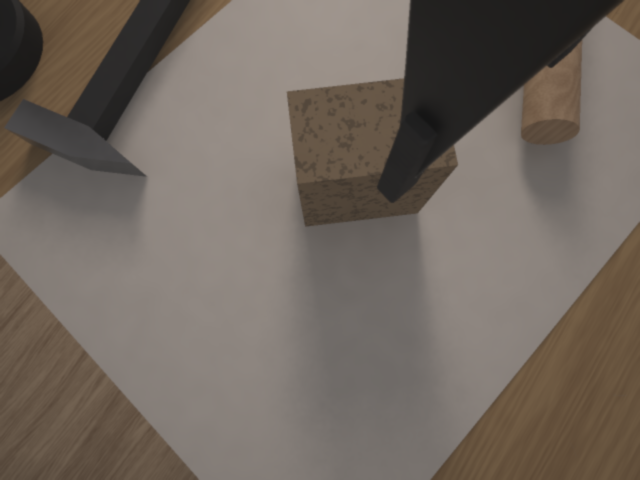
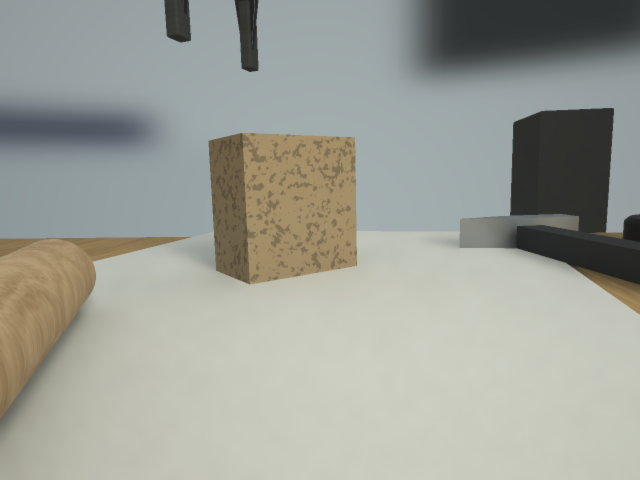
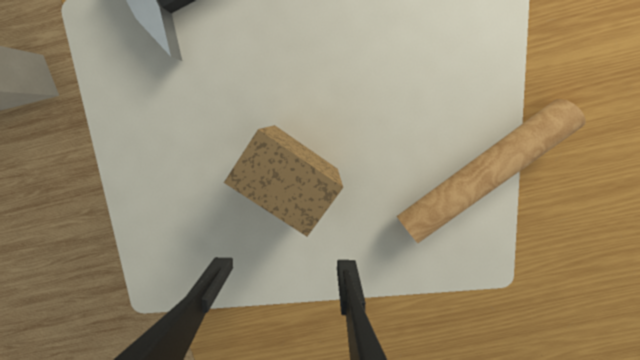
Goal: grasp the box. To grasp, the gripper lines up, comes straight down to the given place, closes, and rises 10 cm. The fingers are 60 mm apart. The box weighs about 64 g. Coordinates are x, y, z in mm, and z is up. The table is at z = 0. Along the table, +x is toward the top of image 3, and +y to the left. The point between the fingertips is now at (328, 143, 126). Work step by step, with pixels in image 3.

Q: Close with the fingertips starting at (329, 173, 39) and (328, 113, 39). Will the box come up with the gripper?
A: Open fingertips: (261, 214) and (331, 216)
Their height above the table: 39 mm
Way in: clear.
The fingers overlap it by 38 mm from their tips.
They meet a corner or a slope.
That's too steep for friction to hold.
Answer: No.
